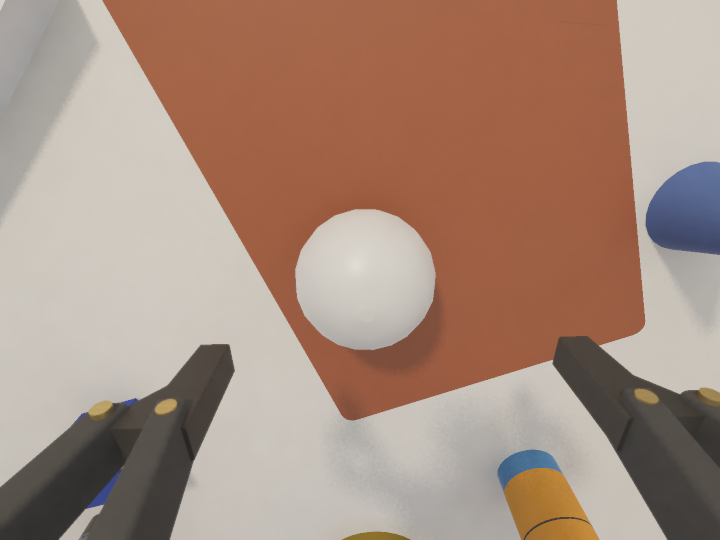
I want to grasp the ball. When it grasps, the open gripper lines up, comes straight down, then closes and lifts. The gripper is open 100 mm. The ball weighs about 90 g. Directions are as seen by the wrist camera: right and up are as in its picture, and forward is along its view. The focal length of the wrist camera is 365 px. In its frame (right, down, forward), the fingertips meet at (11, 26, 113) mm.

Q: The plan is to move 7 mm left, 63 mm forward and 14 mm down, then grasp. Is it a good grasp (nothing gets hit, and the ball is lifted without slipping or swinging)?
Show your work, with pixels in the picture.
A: Open fingertips: (264, 356) and (471, 351)
Their height above the table: 47 mm
Way in: clear.
The fingers overlap it by 3 mm from their tips.
They only catch its edge, so the first finger pushes it aside.
Answer: No
